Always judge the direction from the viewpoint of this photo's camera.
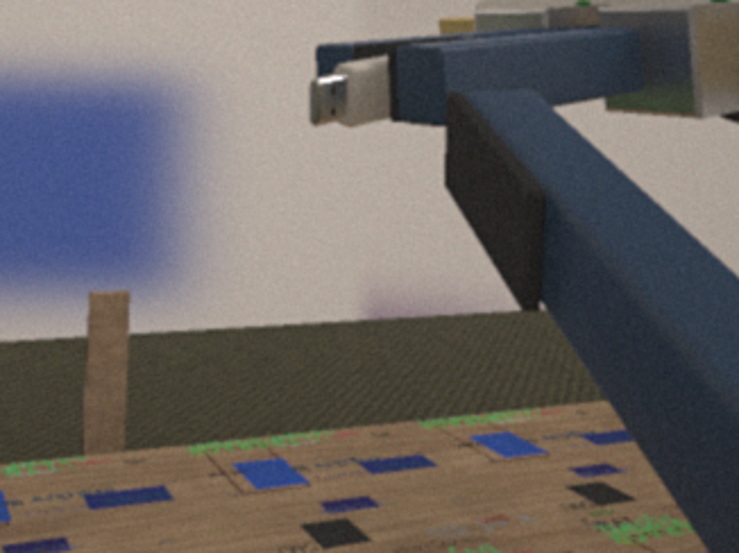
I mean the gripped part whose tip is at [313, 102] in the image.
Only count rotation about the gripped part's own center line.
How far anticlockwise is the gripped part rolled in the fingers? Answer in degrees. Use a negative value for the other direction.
-8
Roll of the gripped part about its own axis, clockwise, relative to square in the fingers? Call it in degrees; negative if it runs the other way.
+8
